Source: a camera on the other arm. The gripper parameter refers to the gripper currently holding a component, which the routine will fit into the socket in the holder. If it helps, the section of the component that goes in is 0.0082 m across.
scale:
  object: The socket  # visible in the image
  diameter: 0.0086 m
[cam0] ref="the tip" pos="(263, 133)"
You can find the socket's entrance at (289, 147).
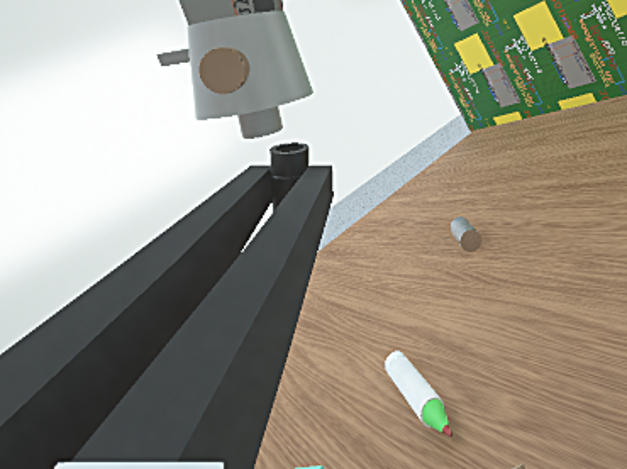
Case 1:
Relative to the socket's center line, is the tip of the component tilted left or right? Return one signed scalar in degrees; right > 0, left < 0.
9.3
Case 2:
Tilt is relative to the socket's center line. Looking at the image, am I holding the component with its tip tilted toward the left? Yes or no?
No
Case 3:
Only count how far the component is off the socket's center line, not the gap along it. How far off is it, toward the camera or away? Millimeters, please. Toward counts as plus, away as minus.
+50 mm
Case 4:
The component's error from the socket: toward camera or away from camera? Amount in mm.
Toward camera, 50 mm.
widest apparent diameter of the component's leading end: 40 px
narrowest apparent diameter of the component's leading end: 6 px
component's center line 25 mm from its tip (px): (236, 13)
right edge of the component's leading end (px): (282, 128)
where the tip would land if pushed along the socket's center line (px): (267, 217)
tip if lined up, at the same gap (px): (287, 90)
